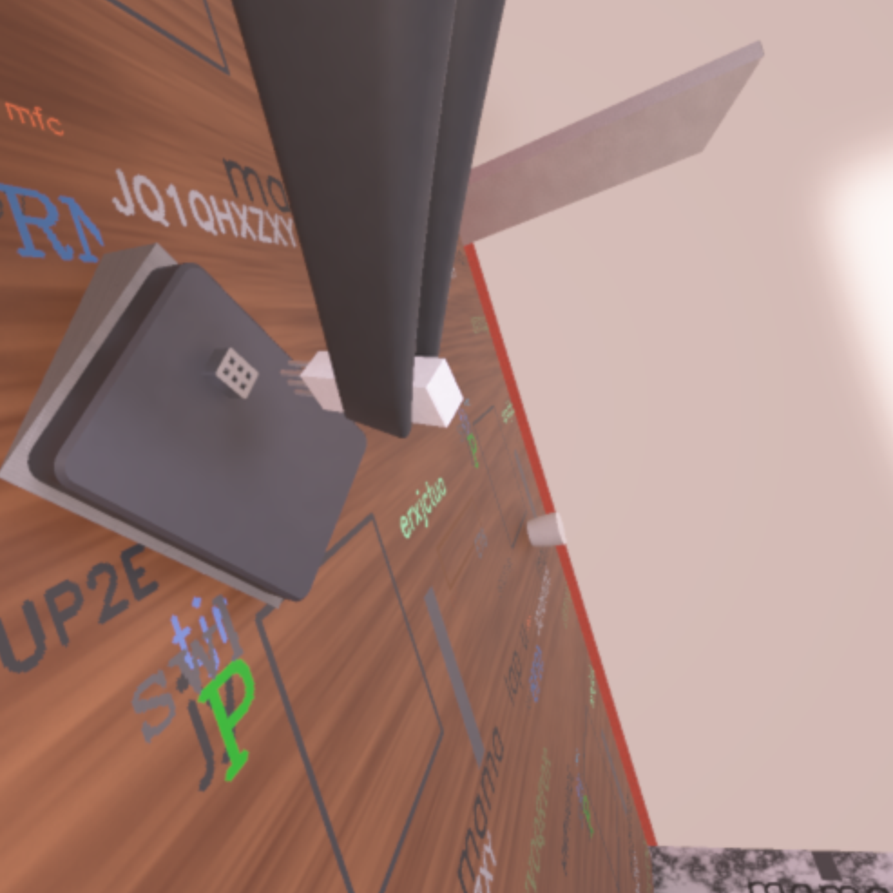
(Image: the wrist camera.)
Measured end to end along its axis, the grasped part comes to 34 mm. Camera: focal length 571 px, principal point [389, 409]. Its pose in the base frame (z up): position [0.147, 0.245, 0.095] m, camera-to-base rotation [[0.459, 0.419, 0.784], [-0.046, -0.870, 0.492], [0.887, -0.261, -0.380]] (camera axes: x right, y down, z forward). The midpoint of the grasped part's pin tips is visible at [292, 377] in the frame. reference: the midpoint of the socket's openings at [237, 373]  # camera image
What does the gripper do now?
Tilt the grasped part's tail end 3.7° toward the top of the picture and 3.2° further from the camera, pivoting on its tip. Turn it 9.9° anticlockwise, as seen from its tail end. Move the grasped part 1 mm toward the top of the picture. Then guide it straight in.
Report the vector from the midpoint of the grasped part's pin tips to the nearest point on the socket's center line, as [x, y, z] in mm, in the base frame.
[-0.2, 0.6, 0.2]
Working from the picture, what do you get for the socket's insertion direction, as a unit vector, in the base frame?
[0.05, 0.35, -0.94]
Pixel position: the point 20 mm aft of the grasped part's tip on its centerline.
[376, 386]
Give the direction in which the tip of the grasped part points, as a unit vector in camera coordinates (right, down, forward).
[-0.79, -0.11, 0.60]
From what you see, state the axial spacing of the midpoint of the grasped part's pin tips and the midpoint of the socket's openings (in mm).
15
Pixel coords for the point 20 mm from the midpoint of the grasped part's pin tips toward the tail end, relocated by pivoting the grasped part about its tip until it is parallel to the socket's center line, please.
[381, 378]
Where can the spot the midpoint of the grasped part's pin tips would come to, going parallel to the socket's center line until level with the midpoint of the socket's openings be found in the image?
[237, 376]
